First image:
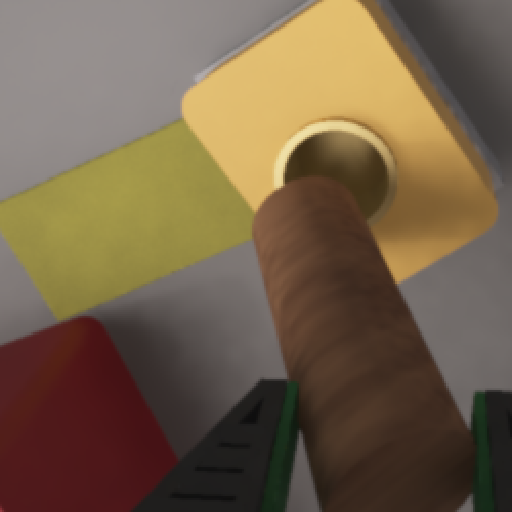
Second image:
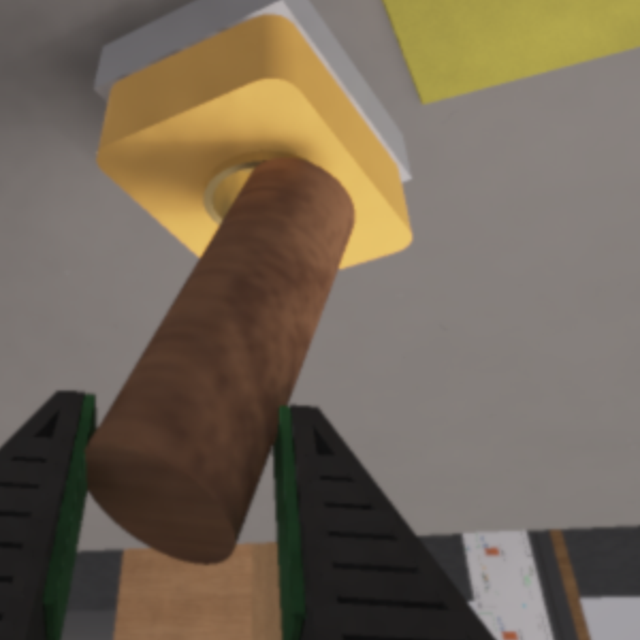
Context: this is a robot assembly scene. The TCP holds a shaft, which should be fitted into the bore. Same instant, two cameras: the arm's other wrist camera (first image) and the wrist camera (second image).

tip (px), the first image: [306, 222]
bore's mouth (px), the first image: [335, 179]
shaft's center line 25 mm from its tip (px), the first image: [332, 294]
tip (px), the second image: [298, 205]
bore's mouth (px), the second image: [267, 202]
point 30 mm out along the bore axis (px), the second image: [269, 323]
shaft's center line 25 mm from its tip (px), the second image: [259, 286]
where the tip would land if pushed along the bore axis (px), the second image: [297, 181]
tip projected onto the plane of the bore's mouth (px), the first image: [310, 210]

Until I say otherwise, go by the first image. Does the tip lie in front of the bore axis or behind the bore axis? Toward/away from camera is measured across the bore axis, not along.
behind

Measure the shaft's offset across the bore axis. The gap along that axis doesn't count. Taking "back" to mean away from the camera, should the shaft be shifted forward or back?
forward

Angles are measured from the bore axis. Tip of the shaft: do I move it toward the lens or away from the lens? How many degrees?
Away from the lens, 4°

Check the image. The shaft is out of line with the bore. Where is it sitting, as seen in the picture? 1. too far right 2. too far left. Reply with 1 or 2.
2

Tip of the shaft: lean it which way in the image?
Right

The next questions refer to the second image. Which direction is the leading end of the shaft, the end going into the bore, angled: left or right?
right

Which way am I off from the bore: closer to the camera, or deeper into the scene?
Closer to the camera.

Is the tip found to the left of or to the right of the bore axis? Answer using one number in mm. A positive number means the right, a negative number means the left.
+7.2

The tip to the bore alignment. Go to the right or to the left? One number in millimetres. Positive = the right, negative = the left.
-7.2
